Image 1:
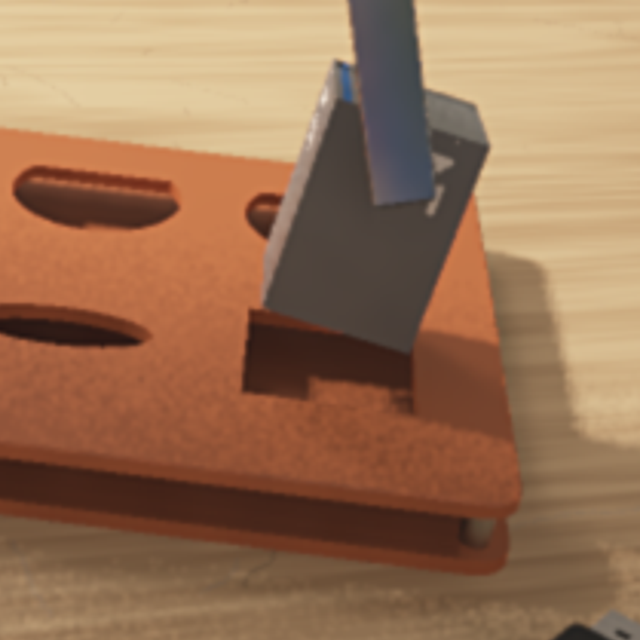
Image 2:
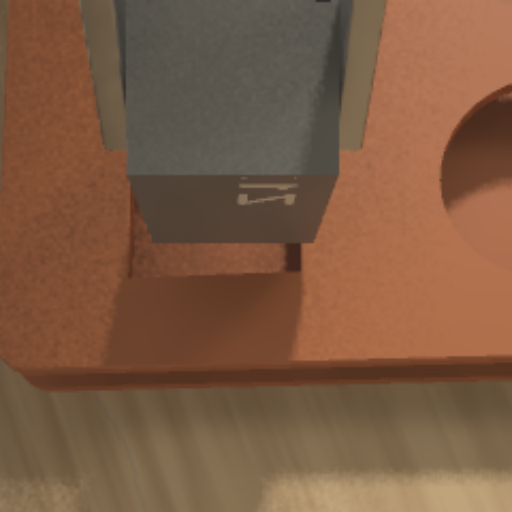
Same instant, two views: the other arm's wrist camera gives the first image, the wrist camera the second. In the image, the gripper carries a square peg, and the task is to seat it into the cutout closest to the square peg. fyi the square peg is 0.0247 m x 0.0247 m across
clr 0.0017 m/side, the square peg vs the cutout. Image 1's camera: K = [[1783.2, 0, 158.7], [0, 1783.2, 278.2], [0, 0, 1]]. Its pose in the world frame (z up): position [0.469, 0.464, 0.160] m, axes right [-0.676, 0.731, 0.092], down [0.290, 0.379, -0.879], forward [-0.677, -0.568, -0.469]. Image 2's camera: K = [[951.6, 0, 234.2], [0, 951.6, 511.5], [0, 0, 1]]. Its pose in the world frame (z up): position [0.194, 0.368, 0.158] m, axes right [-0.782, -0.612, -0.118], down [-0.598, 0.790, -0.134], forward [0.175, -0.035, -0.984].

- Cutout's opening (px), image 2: [215, 191]

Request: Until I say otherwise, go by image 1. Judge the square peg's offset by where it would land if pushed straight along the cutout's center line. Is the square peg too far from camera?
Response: Yes

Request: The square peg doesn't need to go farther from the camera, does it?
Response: No, it doesn't.
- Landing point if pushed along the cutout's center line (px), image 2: [239, 187]
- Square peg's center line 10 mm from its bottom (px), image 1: [354, 247]
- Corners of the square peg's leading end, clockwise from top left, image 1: [263, 254], [401, 297], [409, 354], [261, 307]
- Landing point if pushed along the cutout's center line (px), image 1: [327, 346]

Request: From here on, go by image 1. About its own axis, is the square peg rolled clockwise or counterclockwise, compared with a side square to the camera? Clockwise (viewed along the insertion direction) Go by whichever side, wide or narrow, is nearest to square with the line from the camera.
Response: Counterclockwise
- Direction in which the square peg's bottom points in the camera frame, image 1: [-0.29, 0.89, 0.36]
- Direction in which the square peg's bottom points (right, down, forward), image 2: [0.00, -0.06, 1.00]
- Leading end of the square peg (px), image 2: [233, 161]
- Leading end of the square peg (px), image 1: [334, 302]
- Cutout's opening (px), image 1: [329, 359]
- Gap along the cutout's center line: 9 mm
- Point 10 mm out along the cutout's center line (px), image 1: [338, 306]

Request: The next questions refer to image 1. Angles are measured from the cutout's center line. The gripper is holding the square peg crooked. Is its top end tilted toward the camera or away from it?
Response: away

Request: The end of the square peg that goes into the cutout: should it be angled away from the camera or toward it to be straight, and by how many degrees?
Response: Away from the camera, 7.6°

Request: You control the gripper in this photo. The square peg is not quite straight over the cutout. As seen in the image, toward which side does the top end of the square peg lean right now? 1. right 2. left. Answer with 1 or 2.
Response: 1
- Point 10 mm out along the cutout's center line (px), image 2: [206, 161]
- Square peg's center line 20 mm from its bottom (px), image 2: [233, 115]

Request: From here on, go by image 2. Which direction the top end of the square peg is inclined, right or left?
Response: It is inclined to the right.

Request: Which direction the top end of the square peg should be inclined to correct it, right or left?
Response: It should be inclined to the left.

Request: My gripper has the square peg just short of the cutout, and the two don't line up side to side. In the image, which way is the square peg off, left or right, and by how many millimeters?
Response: Right, 4 mm

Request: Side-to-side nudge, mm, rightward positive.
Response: -4 mm

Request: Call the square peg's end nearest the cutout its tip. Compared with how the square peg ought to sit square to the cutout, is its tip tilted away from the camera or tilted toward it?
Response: Away from the camera

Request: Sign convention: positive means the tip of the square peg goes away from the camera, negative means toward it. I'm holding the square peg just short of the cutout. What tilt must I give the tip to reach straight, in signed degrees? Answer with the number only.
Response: -12.6
